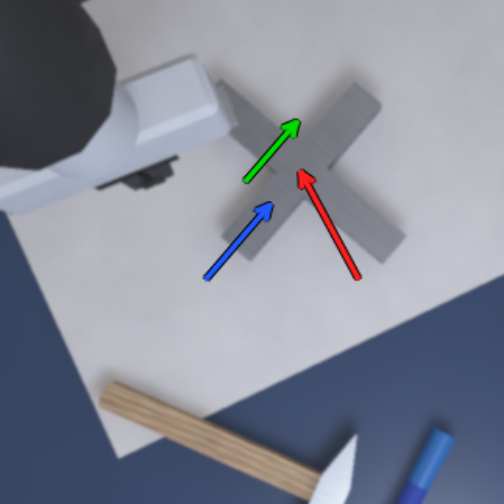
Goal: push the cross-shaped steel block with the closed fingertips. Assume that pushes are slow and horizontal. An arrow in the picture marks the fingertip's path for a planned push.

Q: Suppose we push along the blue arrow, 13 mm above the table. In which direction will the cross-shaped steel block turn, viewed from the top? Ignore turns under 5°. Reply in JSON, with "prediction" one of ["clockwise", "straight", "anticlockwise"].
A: {"prediction": "straight"}
